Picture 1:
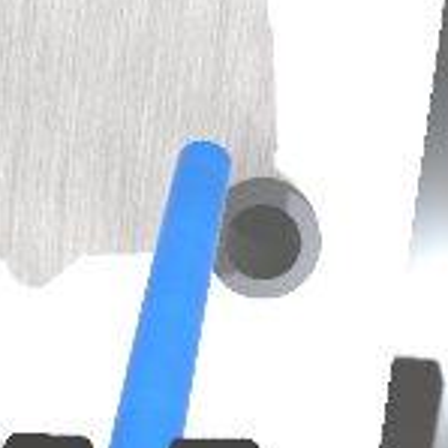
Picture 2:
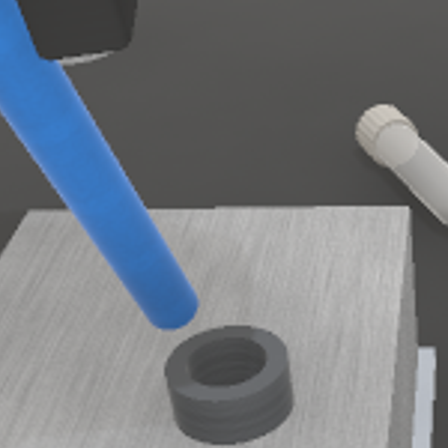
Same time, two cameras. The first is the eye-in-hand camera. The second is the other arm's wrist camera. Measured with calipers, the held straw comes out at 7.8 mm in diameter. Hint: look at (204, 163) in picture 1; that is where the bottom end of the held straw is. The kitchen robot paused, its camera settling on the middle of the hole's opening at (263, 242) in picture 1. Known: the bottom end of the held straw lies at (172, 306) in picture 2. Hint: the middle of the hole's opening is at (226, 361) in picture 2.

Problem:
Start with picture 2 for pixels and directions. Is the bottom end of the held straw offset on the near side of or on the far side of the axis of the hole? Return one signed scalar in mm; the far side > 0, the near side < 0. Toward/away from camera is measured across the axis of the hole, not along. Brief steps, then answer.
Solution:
Leading end at (172, 306), hole at (226, 361)
Gap along the axis ≈ 2.0 mm
Pushed straight in, it lands at (174, 317)
Its miss has a component of 53.3 px to the far side
Scale that way ≈ 4.04 px/mm
Offset = 53.3 / 4.04 = 13.2 mm
Answer: 13.2

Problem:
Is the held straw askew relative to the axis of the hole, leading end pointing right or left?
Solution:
Right

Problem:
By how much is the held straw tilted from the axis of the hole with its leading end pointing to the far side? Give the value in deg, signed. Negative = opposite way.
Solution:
27

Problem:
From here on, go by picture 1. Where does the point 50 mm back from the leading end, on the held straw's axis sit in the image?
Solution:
(149, 429)

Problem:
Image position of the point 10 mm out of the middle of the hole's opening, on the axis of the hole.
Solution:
(263, 256)

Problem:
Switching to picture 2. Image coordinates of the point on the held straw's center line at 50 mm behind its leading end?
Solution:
(39, 101)

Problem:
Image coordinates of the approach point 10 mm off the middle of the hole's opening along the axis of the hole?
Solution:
(216, 302)

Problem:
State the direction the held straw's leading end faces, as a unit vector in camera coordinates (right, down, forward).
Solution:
[0.07, 0.44, 0.89]

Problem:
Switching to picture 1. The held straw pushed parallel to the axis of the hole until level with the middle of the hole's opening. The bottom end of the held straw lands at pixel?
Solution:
(205, 161)

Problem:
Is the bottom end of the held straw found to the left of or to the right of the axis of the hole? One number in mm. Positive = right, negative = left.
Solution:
-8.1

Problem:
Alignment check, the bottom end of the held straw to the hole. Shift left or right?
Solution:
Right

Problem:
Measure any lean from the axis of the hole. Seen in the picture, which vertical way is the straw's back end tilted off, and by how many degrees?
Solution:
Down, 28°

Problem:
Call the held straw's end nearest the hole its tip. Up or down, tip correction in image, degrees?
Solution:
Down 28°
